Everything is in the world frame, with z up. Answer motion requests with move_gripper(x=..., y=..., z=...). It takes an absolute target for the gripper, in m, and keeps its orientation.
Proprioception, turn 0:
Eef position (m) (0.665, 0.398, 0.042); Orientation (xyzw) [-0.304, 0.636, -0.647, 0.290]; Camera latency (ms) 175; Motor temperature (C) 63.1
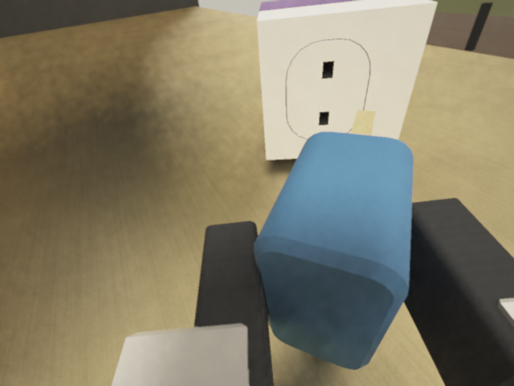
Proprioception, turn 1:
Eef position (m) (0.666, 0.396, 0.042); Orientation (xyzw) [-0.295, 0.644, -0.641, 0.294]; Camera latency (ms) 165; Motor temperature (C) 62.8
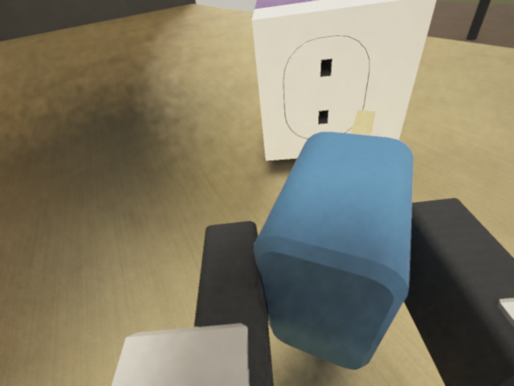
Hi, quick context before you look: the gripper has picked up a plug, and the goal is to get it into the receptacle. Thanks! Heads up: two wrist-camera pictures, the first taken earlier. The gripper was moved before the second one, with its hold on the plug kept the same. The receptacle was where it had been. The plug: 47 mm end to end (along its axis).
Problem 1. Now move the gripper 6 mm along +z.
move_gripper(x=0.666, y=0.396, z=0.048)
